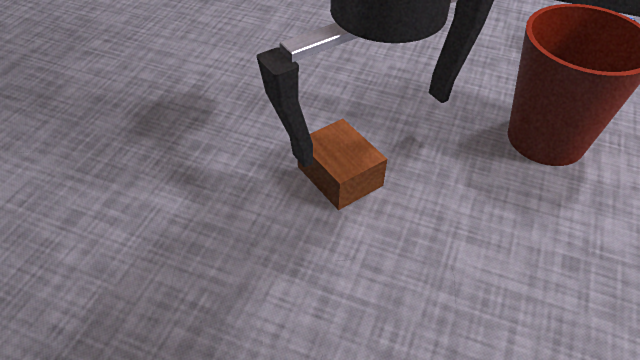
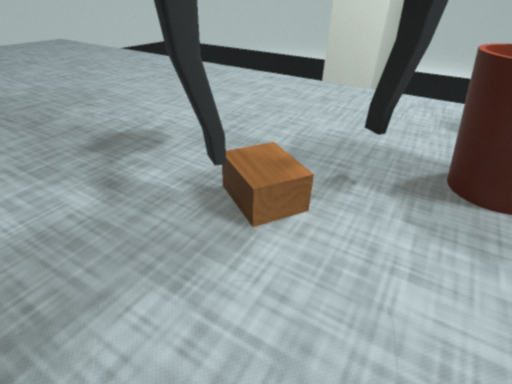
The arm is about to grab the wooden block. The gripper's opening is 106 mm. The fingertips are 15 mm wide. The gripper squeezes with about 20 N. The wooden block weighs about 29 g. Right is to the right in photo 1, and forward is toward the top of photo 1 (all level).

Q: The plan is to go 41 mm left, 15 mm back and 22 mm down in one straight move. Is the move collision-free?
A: Yes
